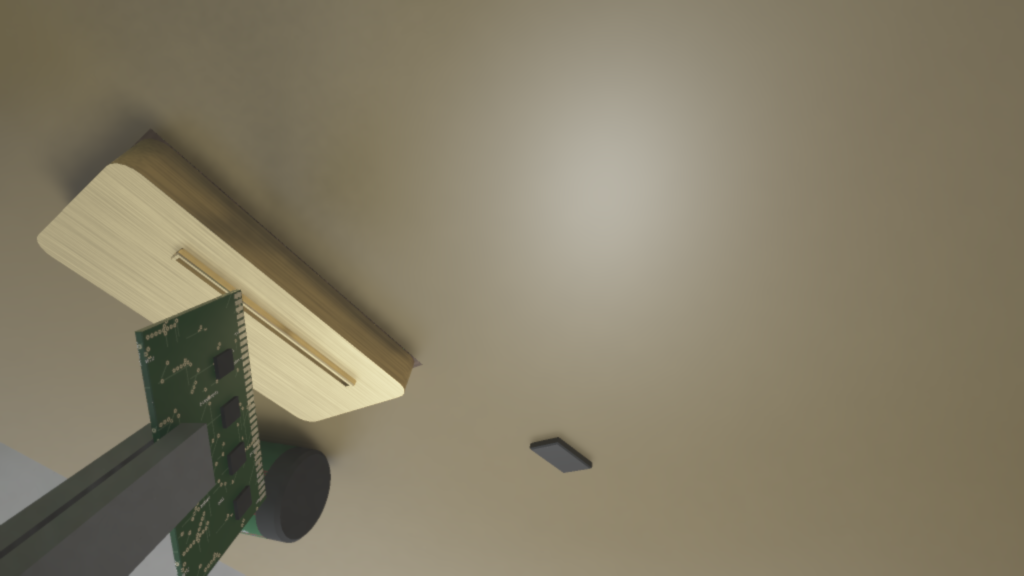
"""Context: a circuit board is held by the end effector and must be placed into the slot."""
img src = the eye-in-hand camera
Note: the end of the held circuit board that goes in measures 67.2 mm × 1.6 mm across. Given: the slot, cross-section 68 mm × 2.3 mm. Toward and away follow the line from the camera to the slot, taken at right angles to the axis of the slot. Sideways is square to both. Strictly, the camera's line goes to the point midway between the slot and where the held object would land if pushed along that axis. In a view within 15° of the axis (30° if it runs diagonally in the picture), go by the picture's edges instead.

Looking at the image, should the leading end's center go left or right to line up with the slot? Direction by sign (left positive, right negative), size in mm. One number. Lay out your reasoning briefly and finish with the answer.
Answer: Leading end at [252, 398], slot at [271, 329]
Gap along the axis ≈ 22.6 mm
Pushed straight in, it lands at [286, 340]
Its miss has a component of 18.7 px right
Scale that way ≈ 3.23 px/mm
Offset = 18.7 / 3.23 = 5.8 mm
=> +5.8
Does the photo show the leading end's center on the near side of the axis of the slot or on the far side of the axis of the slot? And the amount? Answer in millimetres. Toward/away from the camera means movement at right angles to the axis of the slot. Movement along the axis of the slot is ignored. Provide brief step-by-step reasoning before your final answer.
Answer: Leading end at [252, 398], slot at [271, 329]
Gap along the axis ≈ 22.6 mm
Pushed straight in, it lands at [286, 340]
Its miss has a component of 3.3 px to the far side
Scale that way ≈ 1.64 px/mm
Offset = 3.3 / 1.64 = 2.0 mm
=> 2.0 mm to the far side
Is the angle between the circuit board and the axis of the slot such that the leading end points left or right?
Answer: right
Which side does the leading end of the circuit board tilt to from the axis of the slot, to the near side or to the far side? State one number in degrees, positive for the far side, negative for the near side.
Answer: +31
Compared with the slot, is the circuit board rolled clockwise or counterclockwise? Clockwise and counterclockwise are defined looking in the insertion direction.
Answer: clockwise
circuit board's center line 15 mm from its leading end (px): [224, 422]
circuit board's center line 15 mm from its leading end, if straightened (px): [224, 444]
